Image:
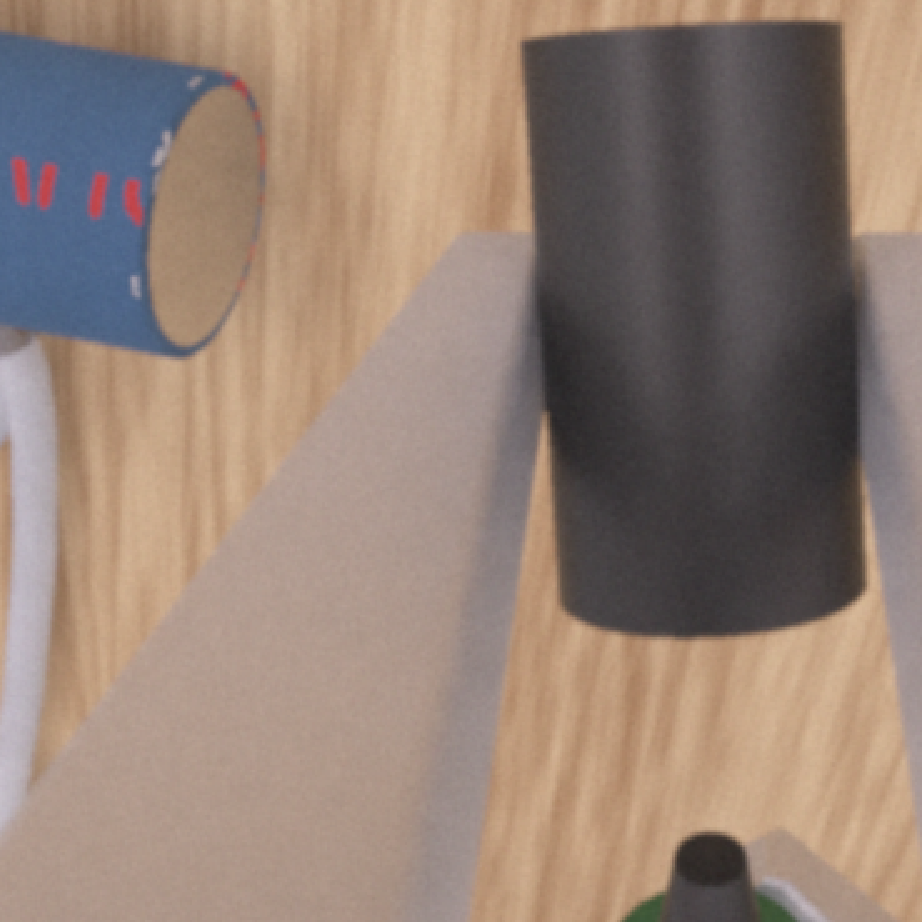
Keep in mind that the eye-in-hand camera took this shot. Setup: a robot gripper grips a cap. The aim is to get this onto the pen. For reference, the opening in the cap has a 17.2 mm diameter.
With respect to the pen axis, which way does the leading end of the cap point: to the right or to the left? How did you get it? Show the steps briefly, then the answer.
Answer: Leading end at [713, 592]
30 mm back along its center line: [685, 108]
If it were straight, that would be at [715, 145]
The difference has a component of 31.0 px to the left
At about 17.56 px/mm, that's 31.0 / 17.56 = 1.8 mm
Its back end leans asin(1.8 / 30) = 3° that way, so its leading end points to the right
Final answer: right
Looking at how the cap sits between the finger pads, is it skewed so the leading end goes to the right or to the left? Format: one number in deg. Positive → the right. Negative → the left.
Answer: 3
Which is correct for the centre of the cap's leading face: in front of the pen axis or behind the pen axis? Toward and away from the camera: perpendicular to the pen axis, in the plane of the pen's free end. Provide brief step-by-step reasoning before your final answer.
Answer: Leading end at [713, 592], pen at [710, 858]
Gap along the axis ≈ 14.8 mm
Pushed straight on, it lands at [712, 770]
Its miss has a component of 87.5 px away from the viewer
Scale that way ≈ 11.31 px/mm
Offset = 87.5 / 11.31 = 7.7 mm
Final answer: behind
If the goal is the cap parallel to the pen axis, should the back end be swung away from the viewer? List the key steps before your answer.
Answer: If it were straight, the cap would be seen about 52° from end-on
It's seen about 74° from end-on
Its back end leans 74 - 52 = 22° away from the viewer, so its leading end points toward the viewer
Final answer: no
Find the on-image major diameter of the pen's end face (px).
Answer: 74 px
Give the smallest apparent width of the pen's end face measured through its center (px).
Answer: 56 px
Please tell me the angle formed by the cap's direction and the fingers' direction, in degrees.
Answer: 112°
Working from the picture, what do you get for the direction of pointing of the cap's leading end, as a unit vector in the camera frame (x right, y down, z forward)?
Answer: [0.06, 0.99, 0.13]
